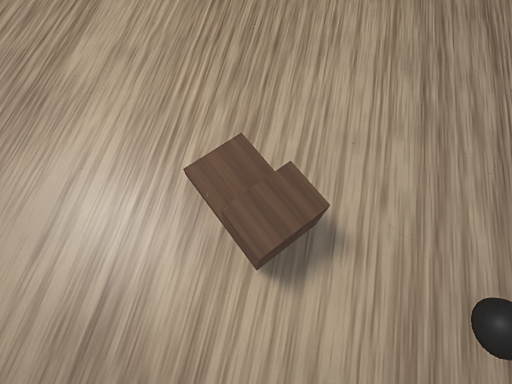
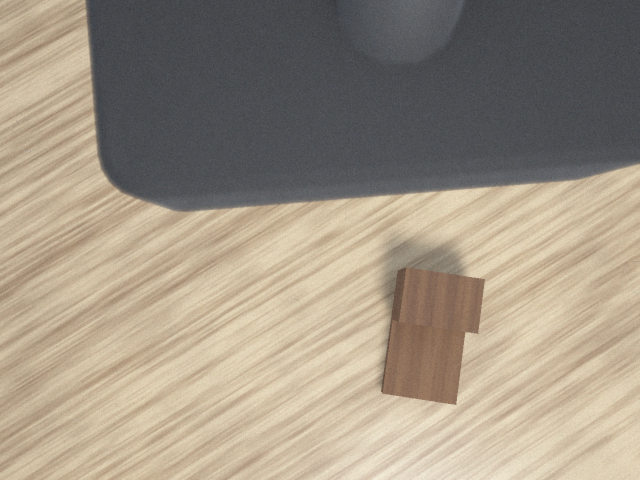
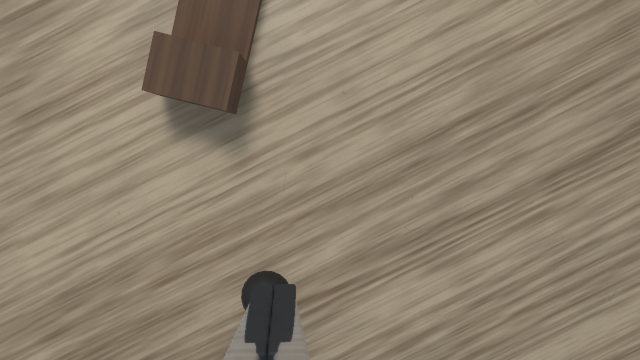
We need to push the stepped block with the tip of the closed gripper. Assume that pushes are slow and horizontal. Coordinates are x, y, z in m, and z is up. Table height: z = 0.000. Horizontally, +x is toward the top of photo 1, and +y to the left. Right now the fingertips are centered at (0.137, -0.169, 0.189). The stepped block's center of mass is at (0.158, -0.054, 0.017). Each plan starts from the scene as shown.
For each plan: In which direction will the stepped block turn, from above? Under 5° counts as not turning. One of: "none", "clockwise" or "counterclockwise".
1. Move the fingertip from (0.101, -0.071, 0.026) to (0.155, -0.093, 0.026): counterclockwise
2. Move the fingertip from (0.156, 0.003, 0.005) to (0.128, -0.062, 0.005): counterclockwise
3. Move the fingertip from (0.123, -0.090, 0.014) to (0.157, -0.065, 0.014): counterclockwise
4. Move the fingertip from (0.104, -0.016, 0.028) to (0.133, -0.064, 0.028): counterclockwise
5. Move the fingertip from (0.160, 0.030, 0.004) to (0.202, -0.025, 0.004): clockwise
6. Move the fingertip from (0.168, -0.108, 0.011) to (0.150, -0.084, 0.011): clockwise
